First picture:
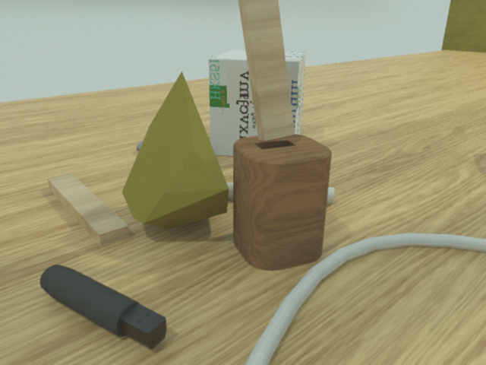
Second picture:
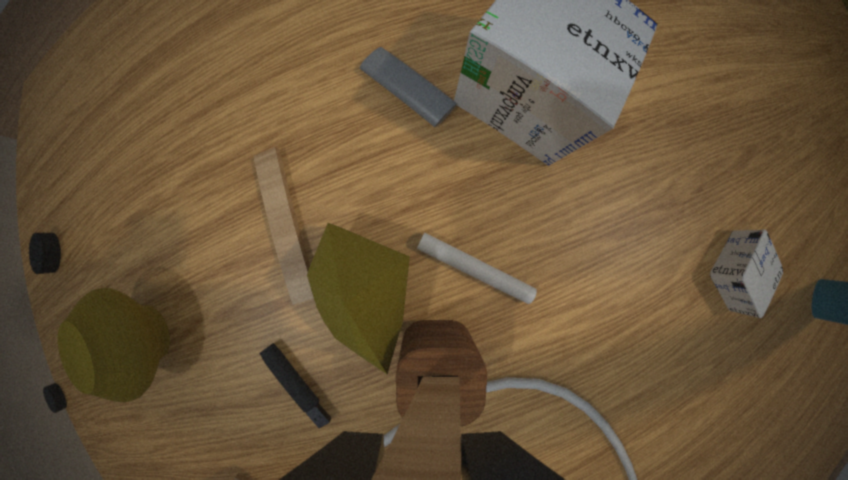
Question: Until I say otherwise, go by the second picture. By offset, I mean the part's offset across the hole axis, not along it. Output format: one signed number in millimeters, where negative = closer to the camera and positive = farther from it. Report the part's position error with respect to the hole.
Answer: -1

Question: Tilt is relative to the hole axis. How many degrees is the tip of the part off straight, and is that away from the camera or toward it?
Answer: 12°, away from the camera

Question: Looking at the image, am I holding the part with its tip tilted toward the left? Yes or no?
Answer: No

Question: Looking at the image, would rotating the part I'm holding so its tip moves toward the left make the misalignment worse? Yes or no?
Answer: No

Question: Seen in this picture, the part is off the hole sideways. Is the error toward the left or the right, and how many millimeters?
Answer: Toward the right, 1 mm

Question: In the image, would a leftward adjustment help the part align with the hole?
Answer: Yes

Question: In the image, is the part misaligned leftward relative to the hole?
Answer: No
